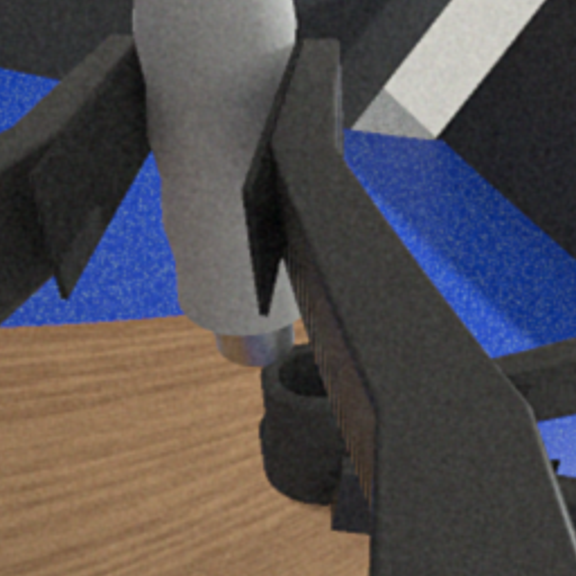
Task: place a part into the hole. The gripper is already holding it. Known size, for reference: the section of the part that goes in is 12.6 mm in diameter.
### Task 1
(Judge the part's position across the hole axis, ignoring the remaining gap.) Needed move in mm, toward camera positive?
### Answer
-4.7 mm
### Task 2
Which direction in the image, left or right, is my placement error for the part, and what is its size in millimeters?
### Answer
Left, 9.4 mm
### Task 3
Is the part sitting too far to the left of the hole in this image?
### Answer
Yes
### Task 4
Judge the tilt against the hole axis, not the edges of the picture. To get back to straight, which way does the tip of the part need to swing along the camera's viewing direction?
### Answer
Toward the camera
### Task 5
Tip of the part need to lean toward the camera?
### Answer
Yes
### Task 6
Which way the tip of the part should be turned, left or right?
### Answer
It should be turned to the left.
